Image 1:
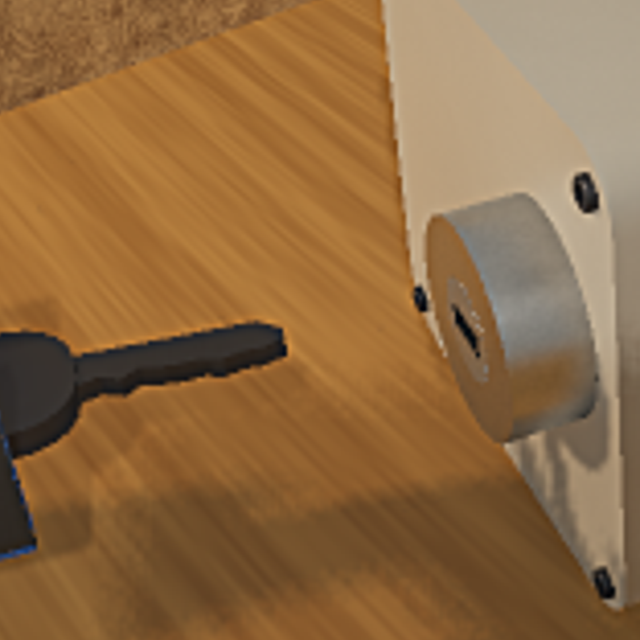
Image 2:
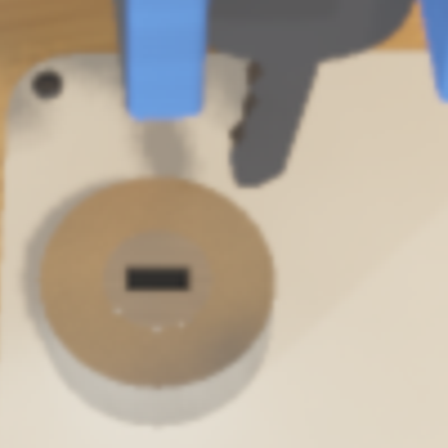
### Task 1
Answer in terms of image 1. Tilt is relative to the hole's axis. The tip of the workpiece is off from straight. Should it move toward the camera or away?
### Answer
away
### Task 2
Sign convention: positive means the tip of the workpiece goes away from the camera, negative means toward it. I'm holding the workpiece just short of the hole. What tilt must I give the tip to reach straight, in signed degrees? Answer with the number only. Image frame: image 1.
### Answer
5
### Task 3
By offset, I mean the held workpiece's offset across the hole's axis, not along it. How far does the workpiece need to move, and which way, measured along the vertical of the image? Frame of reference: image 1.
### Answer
4.8 mm toward the bottom
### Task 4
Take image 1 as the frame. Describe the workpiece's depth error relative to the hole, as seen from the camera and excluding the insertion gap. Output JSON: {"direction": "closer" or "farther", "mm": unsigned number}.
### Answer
{"direction": "farther", "mm": 9.3}
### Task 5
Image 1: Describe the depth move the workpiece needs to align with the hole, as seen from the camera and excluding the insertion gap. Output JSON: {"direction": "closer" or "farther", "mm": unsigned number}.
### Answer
{"direction": "closer", "mm": 9.3}
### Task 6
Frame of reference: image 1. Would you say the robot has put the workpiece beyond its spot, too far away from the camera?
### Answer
Yes
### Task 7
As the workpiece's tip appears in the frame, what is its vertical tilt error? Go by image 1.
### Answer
Tip tilted down
